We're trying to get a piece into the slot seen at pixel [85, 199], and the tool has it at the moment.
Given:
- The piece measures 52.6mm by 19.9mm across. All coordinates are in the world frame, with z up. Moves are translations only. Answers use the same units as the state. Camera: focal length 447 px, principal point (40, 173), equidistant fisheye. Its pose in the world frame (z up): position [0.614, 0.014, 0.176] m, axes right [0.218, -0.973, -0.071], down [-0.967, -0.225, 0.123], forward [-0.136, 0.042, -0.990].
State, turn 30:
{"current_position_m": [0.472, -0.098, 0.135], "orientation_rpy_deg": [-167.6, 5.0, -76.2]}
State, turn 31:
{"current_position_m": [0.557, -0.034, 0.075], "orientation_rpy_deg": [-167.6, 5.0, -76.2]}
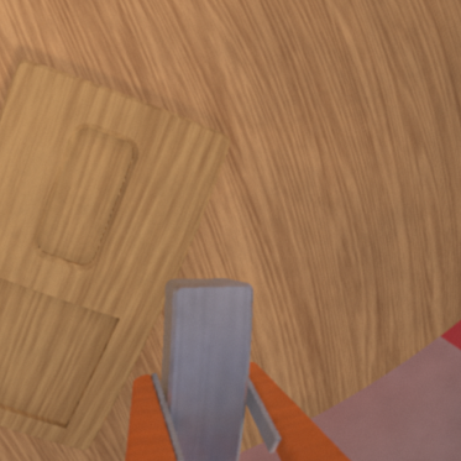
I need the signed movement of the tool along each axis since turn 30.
[0.085, 0.064, -0.060]
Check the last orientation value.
[-167.6, 5.0, -76.2]
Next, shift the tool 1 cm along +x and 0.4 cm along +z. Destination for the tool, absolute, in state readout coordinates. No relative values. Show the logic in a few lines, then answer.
Now at [0.557, -0.034, 0.075]
Move by [0.010, 0.000, 0.004]
x: 0.557 + 0.010 = 0.567
y: -0.034 + 0.000 = -0.034
z: 0.075 + 0.004 = 0.079
Final answer: [0.567, -0.034, 0.079]
